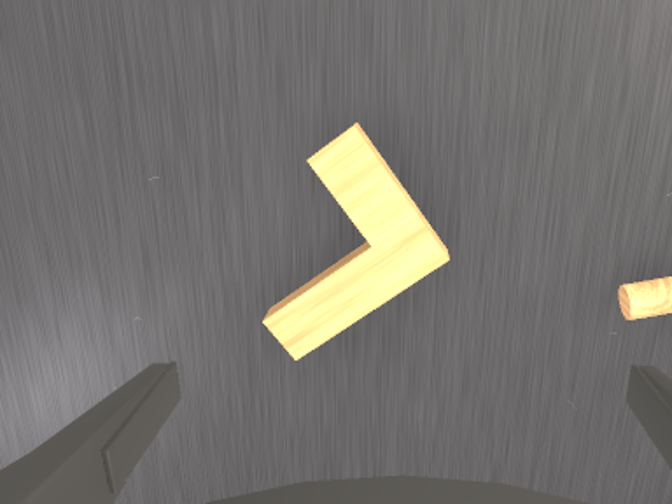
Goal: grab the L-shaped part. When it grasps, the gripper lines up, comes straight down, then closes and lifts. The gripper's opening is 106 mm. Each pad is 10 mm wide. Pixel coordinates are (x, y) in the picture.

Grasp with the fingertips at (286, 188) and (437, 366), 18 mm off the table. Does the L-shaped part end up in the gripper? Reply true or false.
false
